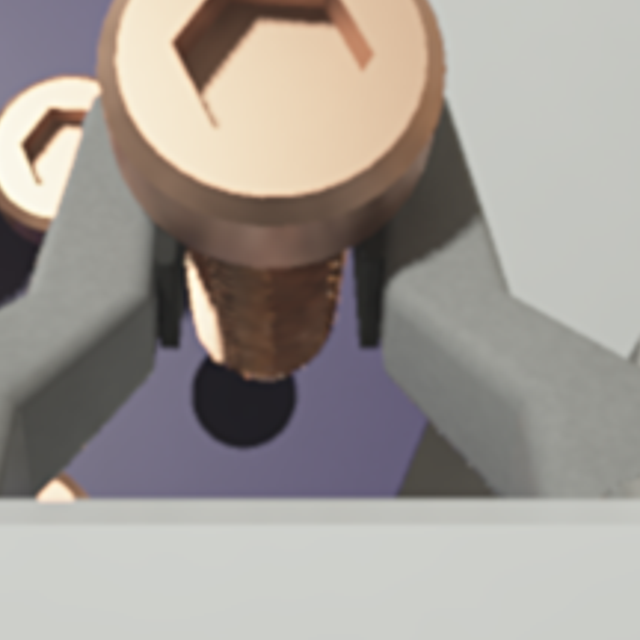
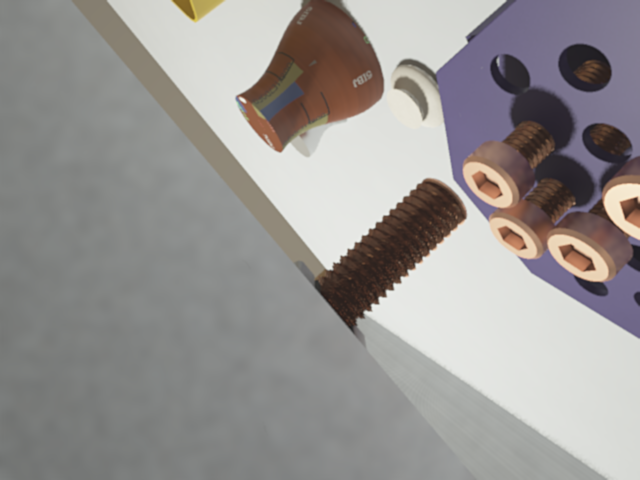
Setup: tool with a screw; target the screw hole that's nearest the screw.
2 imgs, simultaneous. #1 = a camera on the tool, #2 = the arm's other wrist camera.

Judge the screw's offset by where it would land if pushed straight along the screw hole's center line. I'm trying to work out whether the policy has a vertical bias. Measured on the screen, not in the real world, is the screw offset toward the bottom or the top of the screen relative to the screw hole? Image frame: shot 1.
Bottom

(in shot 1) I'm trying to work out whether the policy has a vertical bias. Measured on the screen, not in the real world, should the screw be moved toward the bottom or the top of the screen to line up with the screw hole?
Top

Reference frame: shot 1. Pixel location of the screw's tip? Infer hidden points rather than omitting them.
(266, 309)

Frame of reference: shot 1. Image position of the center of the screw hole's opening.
(244, 392)

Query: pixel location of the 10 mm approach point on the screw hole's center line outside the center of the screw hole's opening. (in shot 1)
(243, 378)

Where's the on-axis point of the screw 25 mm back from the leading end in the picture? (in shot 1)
(267, 238)

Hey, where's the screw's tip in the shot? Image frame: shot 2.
(445, 199)

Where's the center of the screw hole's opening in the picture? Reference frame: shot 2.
(583, 68)

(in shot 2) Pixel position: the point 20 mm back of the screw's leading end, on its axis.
(391, 249)

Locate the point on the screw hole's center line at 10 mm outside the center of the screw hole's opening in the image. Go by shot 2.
(562, 89)

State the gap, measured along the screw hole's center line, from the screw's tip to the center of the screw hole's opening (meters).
0.0628

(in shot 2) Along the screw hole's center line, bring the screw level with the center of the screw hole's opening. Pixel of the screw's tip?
(593, 56)

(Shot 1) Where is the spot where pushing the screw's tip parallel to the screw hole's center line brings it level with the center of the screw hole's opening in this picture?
(265, 420)
